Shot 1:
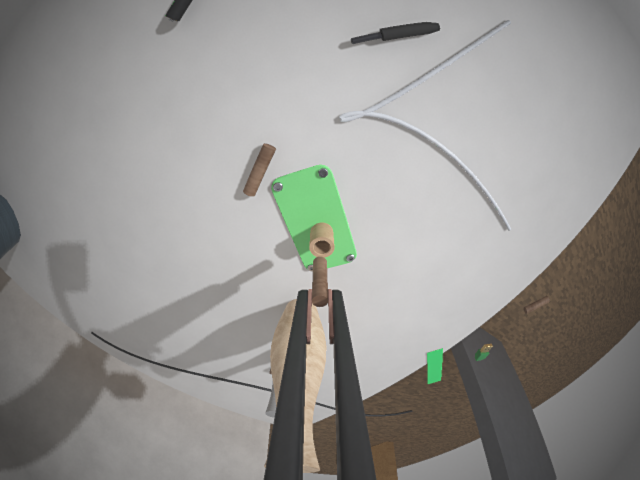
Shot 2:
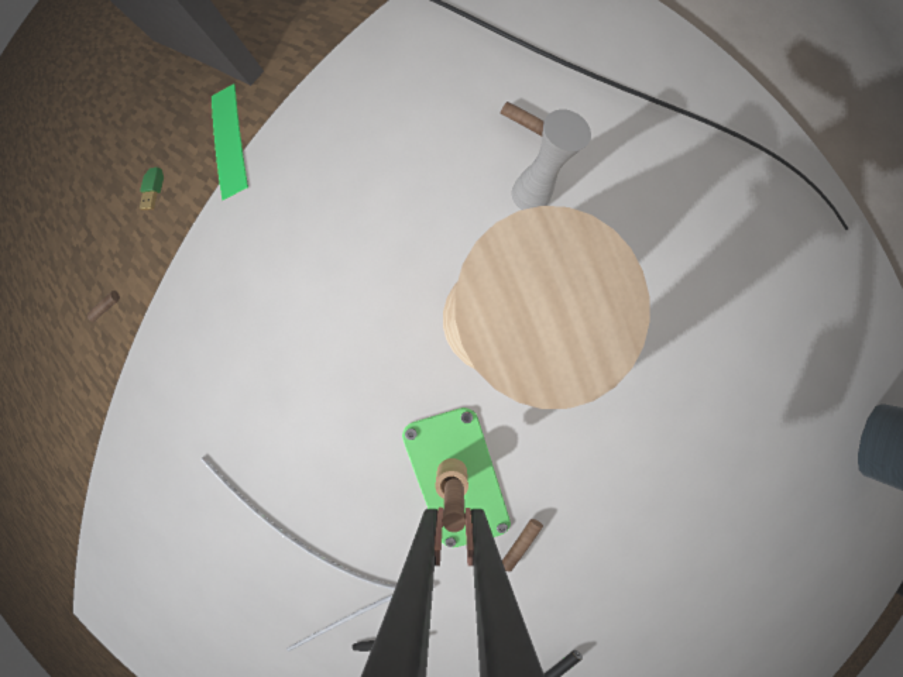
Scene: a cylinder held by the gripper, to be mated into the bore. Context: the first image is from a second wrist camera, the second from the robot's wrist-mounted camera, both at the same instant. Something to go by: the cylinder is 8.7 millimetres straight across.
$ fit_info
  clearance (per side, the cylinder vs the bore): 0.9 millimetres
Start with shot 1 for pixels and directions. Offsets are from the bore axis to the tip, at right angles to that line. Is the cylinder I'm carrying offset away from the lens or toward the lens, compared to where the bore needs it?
It's offset away from the lens.
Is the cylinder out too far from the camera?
Yes
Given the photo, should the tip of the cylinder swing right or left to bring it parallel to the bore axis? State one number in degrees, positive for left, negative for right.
0
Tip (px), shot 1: (320,262)
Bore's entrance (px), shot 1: (321,247)
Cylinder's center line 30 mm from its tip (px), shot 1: (320,296)
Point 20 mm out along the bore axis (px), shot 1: (322,267)
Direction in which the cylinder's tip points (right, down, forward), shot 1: [0.00, -0.54, 0.84]
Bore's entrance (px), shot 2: (451,486)
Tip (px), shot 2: (454,487)
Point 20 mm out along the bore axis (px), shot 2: (451,504)
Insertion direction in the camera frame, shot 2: [0.01, -0.03, 1.00]
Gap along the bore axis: 10.2 mm
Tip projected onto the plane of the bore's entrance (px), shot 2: (454,479)
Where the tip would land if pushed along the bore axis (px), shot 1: (320,252)
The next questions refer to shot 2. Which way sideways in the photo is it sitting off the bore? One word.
right
